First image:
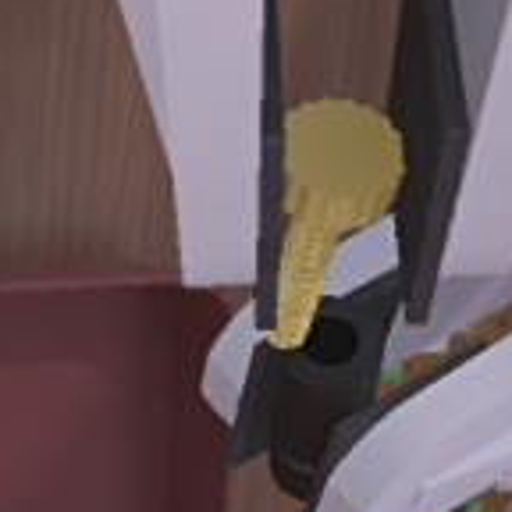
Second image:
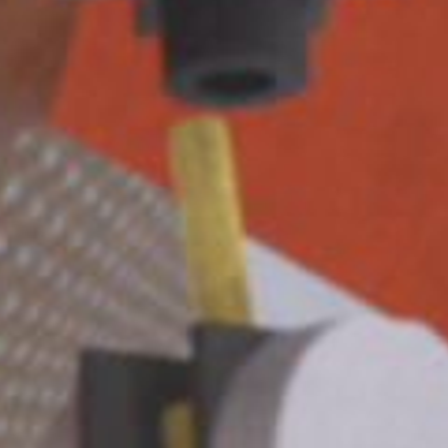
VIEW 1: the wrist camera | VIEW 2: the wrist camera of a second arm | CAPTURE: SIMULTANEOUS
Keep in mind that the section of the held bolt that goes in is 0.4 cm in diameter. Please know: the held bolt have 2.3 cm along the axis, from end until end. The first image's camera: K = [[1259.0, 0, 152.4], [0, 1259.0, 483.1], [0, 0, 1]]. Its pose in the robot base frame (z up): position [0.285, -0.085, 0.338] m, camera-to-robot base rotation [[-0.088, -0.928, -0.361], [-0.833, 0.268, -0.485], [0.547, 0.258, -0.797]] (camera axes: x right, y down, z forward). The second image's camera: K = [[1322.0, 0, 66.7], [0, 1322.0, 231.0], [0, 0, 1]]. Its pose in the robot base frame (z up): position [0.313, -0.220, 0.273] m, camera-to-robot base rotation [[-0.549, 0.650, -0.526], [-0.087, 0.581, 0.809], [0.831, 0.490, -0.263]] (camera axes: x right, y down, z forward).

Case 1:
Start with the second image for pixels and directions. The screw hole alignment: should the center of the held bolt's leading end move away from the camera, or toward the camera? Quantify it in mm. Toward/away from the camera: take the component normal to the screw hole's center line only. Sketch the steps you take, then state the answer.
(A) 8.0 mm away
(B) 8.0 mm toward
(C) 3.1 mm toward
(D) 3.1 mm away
The second image: tip at (196, 128), screw hole at (235, 84)
The first image: tip at (283, 330), screw hole at (329, 340)
Let g be the gap along the axis, d the offset away from the second image's camera, and s the offset to the right in the second image
s ≈ -2.8 mm
In the second image it looks 2.8 mm out along the axis: 0.94 g + 0.35 d + 0.01 s = 2.8
In the first image it looks 0.5 mm out along the axis: 0.56 g - 0.65 d - 0.52 s = 0.5
Solving: g = 1.9 mm, d = 3.1 mm
So: C
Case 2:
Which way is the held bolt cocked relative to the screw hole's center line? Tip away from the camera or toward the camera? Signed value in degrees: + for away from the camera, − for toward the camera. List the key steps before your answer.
If it were straight, the held bolt would be seen about 71° from end-on
It's seen about 65° from end-on
Its rear end leans 71 - 65 = 6° toward the camera, so its tip points away from the camera
So: +6
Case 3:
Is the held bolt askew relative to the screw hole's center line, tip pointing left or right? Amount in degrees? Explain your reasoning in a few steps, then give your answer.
Tip at (196, 128)
10 mm back along its center line: (216, 266)
If it were straight, that would be at (202, 272)
The difference has a component of 14.8 px right
At about 15.37 px/mm, that's 14.8 / 15.37 = 1.0 mm
Its rear end leans asin(1.0 / 10) = 6° that way, so its tip points left
So: left, 6°
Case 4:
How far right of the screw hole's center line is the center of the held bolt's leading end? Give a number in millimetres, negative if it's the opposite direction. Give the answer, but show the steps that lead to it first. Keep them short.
Tip at (196, 128), screw hole at (235, 84)
Gap along the axis ≈ 1.9 mm
Pushed straight in, it lands at (195, 102)
Its miss has a component of 41.6 px left
Scale that way ≈ 15.05 px/mm
Offset = 41.6 / 15.05 = 2.8 mm
So: -2.8
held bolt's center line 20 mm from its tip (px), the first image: (332, 175)
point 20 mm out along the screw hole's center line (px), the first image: (346, 190)
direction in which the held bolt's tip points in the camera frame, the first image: [-0.09, 0.46, 0.88]
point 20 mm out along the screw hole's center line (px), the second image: (251, 387)
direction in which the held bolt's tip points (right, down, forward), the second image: [-0.10, -0.93, 0.37]
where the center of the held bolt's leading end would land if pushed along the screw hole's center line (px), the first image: (283, 342)
